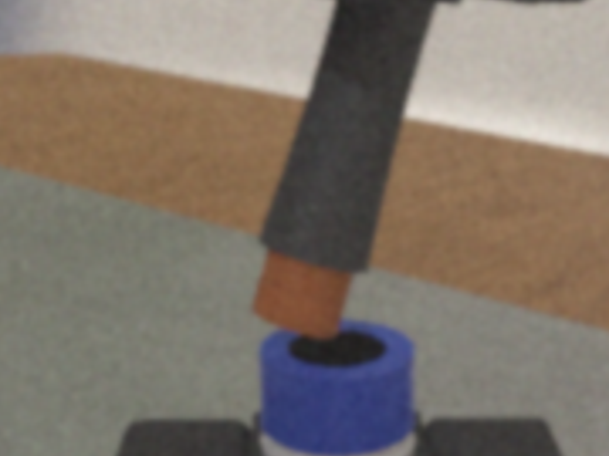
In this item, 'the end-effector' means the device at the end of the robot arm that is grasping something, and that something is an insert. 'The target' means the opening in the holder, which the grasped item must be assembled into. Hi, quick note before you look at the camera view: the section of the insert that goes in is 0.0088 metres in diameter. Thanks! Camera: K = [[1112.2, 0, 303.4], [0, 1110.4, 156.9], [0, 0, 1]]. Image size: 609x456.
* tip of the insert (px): (293, 322)
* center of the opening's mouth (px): (336, 347)
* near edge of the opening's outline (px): (338, 368)
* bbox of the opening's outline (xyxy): [286, 329, 387, 367]
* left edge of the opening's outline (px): (286, 348)
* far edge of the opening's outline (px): (335, 328)
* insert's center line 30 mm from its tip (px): (379, 25)
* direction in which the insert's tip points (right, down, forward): [-0.27, 0.96, 0.06]
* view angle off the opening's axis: 67.5°
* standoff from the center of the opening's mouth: 3.2 mm
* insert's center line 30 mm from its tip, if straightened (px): (288, 14)
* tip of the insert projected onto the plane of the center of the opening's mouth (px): (294, 352)

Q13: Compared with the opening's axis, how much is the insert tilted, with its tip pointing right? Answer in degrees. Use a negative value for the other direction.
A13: -16.7

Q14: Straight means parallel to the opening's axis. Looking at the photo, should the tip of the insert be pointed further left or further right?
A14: It should be pointed further right.

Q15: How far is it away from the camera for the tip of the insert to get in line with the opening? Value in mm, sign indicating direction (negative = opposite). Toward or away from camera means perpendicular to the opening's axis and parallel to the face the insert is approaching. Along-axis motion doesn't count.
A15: 1.2

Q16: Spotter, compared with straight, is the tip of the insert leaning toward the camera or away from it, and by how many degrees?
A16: Toward the camera, 9.2°

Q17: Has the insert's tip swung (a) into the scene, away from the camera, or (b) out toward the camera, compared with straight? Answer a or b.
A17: b
